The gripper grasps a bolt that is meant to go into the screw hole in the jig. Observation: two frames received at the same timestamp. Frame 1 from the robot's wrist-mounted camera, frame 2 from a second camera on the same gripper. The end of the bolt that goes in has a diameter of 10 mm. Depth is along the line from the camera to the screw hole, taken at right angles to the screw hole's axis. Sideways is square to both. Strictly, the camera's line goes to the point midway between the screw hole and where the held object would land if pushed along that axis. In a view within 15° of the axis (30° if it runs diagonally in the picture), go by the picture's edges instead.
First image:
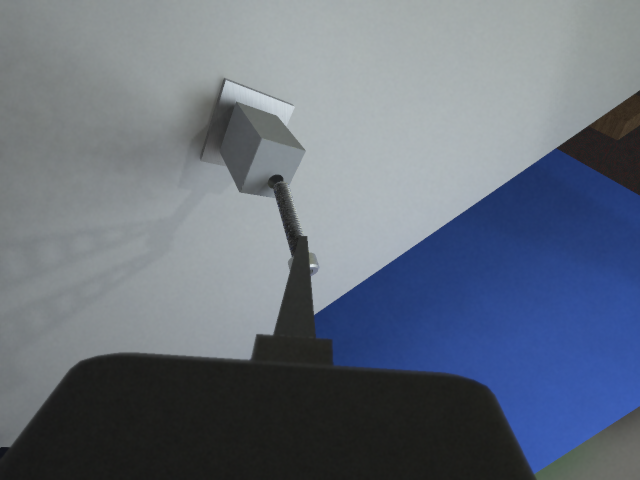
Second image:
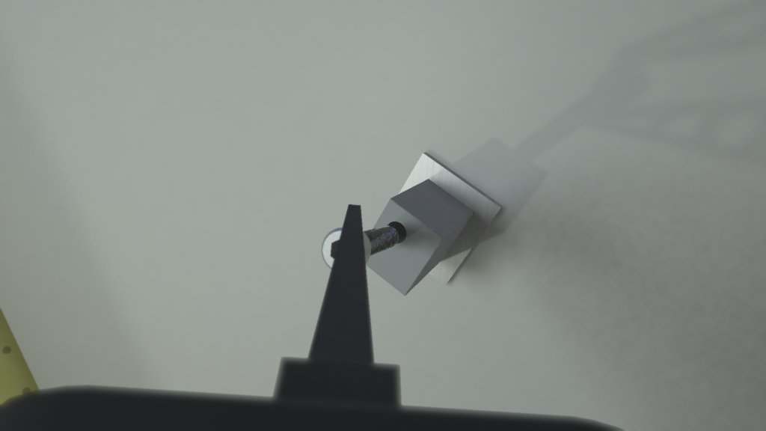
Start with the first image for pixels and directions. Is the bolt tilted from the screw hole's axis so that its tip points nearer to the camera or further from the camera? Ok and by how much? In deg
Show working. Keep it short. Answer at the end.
Tip at (280, 186)
30 mm back along its center line: (292, 227)
If it were straight, that would be at (300, 217)
The difference has a component of 5.7 px further from the camera
At about 1.21 px/mm, that's 5.7 / 1.21 = 4.7 mm
Its rear end leans asin(4.7 / 30) = 9° that way, so its tip points nearer to the camera
Answer: 9° nearer
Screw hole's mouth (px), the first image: (275, 181)
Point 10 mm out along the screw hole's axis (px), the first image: (281, 191)
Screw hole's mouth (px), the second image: (395, 232)
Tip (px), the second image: (388, 236)
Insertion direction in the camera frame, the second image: [0.43, -0.25, 0.87]
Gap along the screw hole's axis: 6.2 mm
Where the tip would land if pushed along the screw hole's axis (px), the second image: (394, 232)
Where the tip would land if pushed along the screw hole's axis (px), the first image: (277, 180)
